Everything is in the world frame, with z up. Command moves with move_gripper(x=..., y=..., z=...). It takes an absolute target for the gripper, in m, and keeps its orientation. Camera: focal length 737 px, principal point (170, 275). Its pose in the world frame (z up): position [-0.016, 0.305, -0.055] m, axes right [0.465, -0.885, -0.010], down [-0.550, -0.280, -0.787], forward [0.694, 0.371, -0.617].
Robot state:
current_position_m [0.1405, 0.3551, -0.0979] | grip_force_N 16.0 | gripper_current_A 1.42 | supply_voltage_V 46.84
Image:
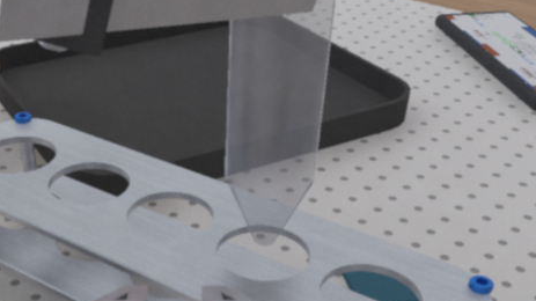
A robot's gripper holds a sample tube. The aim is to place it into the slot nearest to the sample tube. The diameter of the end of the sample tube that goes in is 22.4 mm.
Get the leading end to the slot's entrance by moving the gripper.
move_gripper(x=0.1355, y=0.3534, z=-0.0981)

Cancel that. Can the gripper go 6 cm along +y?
move_gripper(x=0.1405, y=0.4151, z=-0.0979)
